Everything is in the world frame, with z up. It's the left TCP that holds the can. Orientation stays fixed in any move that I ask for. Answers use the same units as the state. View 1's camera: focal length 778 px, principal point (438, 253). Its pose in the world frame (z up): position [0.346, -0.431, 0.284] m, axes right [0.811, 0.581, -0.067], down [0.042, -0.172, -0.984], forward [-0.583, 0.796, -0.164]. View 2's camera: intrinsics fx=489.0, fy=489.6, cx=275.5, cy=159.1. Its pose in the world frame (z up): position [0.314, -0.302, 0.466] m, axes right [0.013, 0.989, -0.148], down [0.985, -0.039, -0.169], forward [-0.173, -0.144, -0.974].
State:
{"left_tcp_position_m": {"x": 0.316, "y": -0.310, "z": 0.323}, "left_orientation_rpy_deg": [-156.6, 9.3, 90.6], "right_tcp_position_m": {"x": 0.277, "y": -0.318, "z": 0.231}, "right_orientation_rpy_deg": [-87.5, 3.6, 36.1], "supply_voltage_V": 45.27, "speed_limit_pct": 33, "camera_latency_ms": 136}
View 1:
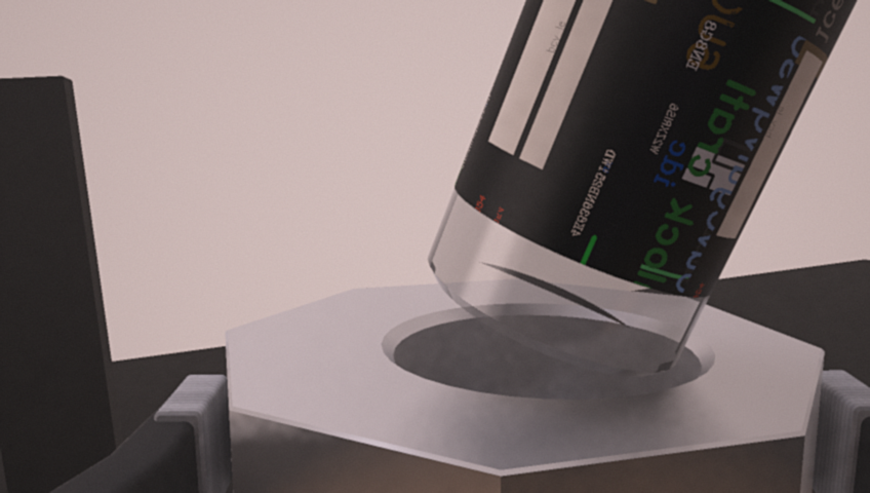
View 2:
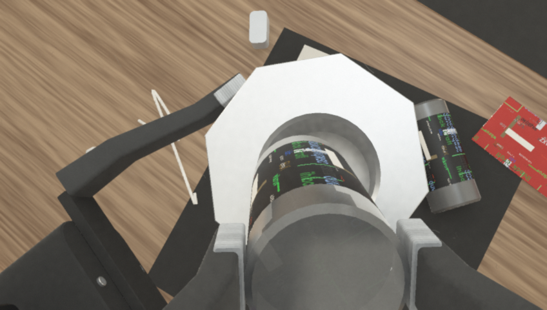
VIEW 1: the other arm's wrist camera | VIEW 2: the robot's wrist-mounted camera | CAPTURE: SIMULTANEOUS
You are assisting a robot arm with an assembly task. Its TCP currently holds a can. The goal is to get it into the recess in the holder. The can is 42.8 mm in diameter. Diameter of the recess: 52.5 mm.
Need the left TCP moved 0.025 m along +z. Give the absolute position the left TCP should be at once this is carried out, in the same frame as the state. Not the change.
{"x": 0.316, "y": -0.310, "z": 0.348}
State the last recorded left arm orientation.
[-156.6, 9.3, 90.6]
